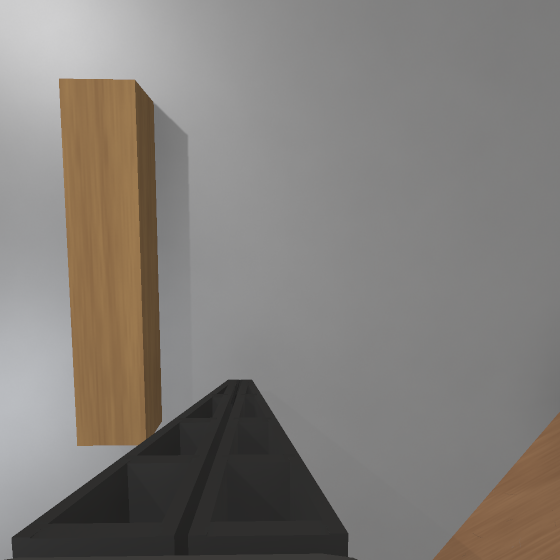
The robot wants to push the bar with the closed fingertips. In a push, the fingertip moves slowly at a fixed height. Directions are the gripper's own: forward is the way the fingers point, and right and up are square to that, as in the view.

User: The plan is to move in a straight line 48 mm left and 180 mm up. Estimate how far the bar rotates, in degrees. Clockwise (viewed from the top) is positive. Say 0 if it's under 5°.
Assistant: 0
